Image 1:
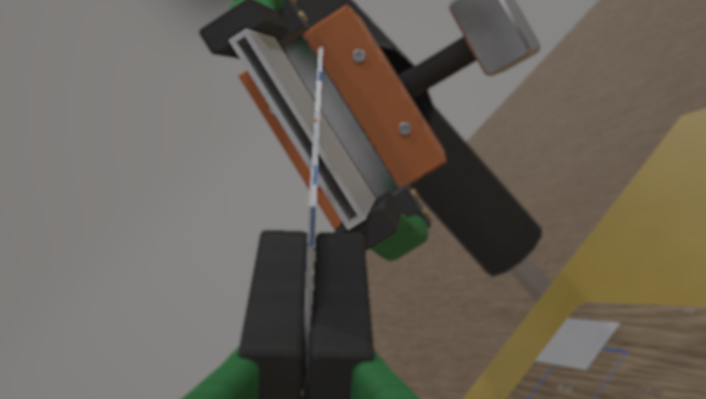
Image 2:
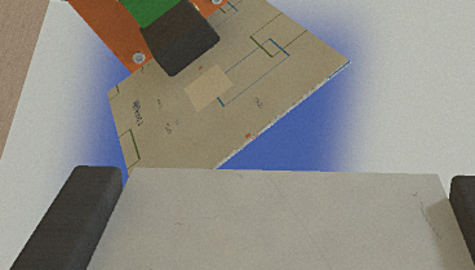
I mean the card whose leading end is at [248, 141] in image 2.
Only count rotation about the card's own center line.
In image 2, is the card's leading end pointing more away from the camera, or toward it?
toward
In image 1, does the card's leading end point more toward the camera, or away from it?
away
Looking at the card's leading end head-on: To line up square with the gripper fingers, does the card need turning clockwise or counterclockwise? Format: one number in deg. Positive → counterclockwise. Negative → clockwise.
0
